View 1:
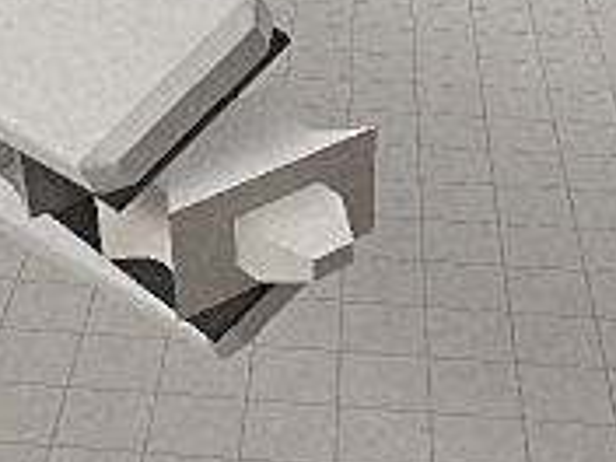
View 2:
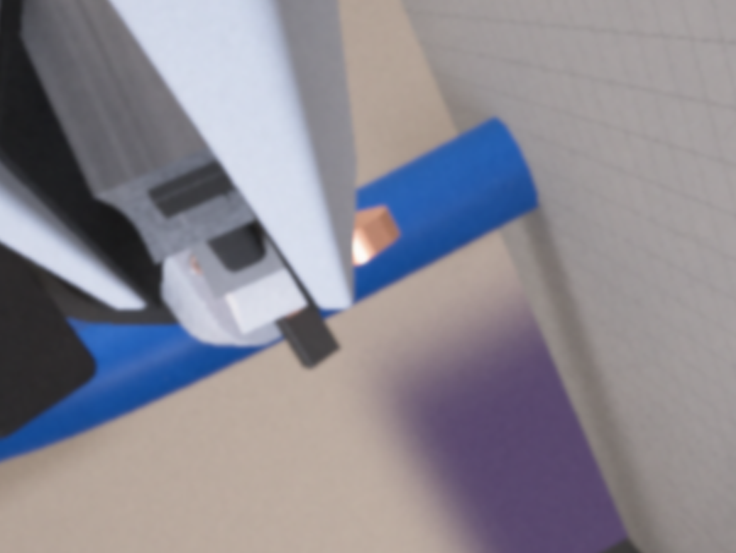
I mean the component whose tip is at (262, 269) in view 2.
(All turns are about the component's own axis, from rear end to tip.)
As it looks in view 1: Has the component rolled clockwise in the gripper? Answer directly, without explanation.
yes
